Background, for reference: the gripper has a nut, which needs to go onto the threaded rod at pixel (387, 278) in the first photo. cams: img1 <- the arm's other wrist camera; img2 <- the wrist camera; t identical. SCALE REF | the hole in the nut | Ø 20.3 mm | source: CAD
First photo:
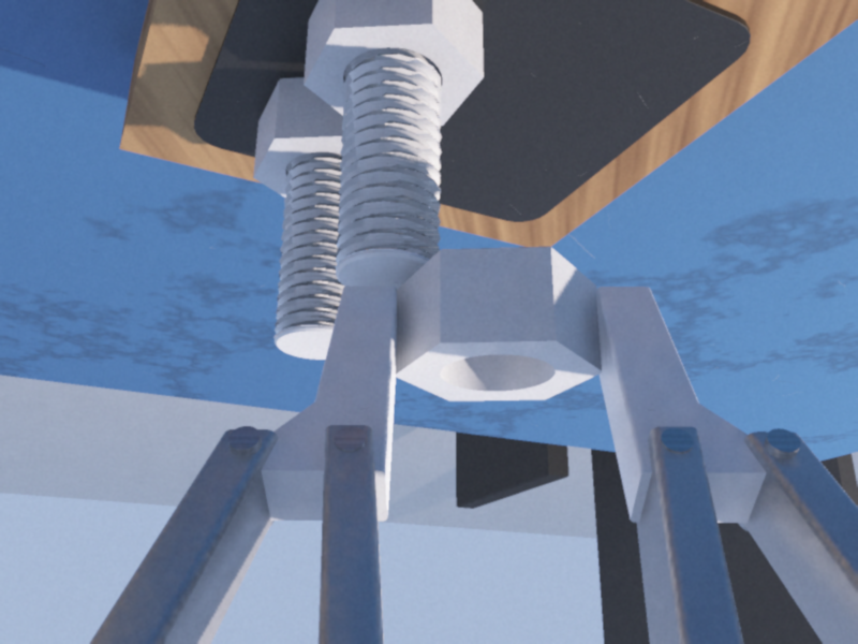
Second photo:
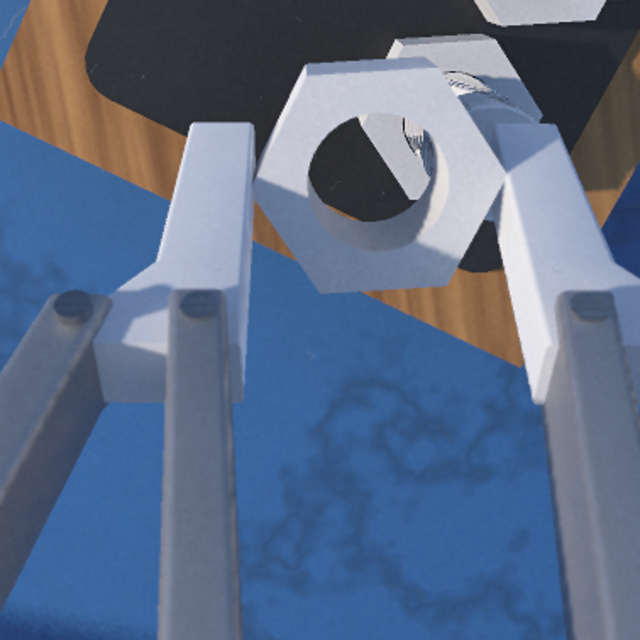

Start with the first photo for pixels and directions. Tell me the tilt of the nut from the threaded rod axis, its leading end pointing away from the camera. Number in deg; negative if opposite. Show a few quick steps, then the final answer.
Leading end at (495, 286)
10 mm back along its center line: (496, 337)
If it were straight, that would be at (496, 337)
The difference has a component of 0.0 px away from the camera
At about 2.03 px/mm, that's 0.0 / 2.03 = 0.0 mm
Its back end leans asin(0.0 / 10) = 0° that way
Answer: 0
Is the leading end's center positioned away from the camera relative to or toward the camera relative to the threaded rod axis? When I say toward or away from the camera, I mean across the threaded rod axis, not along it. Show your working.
The first photo: leading end at (495, 286), threaded rod at (387, 278)
The second photo: leading end at (369, 160), threaded rod at (493, 163)
Let g be the gap along the axis, d the offset away from the first photo's camera, and s the offset to the right in the first photo
s ≈ 19.9 mm
In the first photo it looks 1.0 mm out along the axis: 0.91 g + 0.42 d - 0.03 s = 1.0
In the second photo it looks -13.6 mm out along the axis: 0.27 g - 0.69 d - 0.67 s = -13.6
Solving: g = 1.3 mm, d = 0.9 mm
Answer: away
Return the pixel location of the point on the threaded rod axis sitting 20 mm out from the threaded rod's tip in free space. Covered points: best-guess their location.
(384, 381)
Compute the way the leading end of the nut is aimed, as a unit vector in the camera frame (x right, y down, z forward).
[0.01, -0.93, 0.38]
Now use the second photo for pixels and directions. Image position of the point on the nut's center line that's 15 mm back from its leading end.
(376, 180)
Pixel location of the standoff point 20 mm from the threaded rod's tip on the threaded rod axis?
(519, 191)
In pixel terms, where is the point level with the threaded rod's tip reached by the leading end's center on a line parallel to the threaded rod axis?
(369, 158)
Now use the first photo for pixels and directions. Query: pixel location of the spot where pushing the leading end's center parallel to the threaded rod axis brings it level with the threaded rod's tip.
(495, 280)
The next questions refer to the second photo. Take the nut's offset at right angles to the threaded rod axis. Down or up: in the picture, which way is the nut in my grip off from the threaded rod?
up
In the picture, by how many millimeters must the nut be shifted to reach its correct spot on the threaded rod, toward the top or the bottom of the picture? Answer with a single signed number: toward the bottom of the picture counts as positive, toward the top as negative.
+0.8 mm
